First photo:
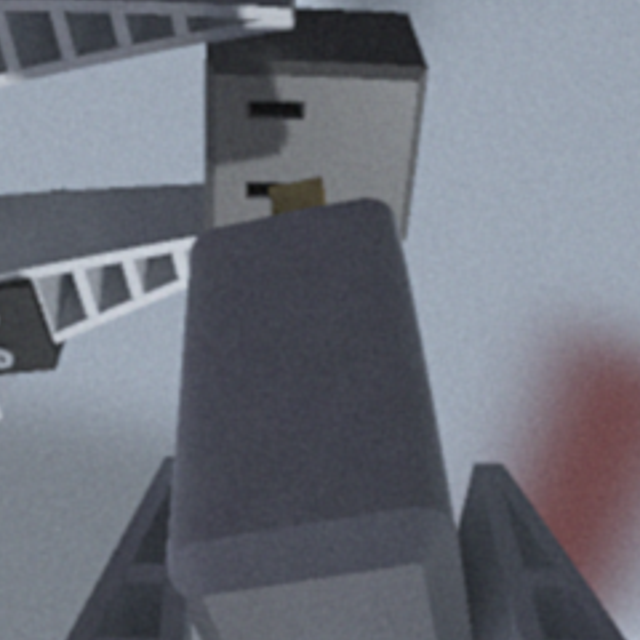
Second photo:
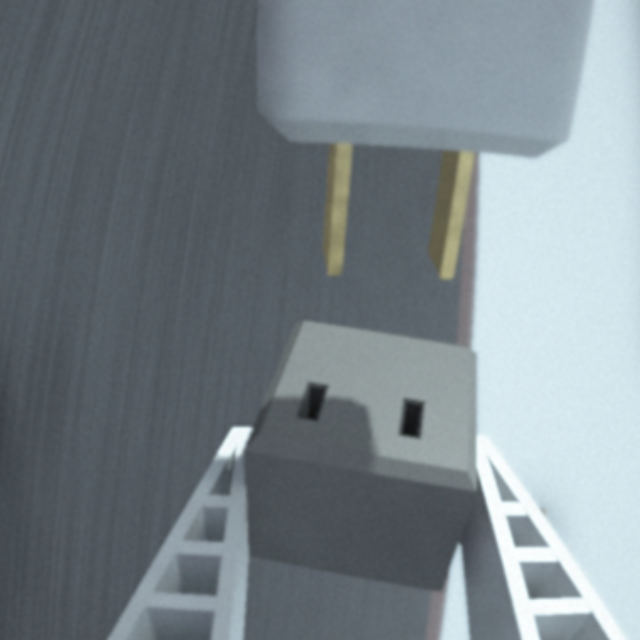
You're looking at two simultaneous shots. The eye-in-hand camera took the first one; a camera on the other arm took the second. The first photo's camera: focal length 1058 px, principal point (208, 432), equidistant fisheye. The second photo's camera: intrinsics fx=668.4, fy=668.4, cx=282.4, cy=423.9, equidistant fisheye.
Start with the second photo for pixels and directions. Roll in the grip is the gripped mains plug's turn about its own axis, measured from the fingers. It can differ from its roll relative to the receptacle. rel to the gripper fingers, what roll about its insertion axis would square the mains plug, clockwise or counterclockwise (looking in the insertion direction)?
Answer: clockwise
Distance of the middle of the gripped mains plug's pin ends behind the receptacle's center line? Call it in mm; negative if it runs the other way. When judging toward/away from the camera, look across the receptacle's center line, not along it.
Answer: +3.7
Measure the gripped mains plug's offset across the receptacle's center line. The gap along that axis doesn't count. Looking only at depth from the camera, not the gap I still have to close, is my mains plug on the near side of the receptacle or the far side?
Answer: It's on the far side.
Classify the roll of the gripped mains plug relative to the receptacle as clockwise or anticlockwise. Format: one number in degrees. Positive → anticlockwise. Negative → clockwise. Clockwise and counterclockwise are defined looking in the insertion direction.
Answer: +16
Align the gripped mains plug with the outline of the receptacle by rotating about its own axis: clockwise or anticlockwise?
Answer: clockwise
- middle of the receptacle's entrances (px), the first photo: (274, 151)
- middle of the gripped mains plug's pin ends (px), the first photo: (308, 228)
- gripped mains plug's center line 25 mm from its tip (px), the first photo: (319, 360)
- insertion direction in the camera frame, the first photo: [0.03, -0.70, 0.72]
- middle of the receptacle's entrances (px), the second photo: (362, 409)
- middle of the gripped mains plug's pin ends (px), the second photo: (386, 265)
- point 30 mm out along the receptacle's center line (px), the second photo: (390, 181)
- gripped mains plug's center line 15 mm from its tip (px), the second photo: (401, 140)
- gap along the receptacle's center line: 18.4 mm
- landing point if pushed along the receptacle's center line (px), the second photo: (369, 392)
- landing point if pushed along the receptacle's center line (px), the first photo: (301, 154)
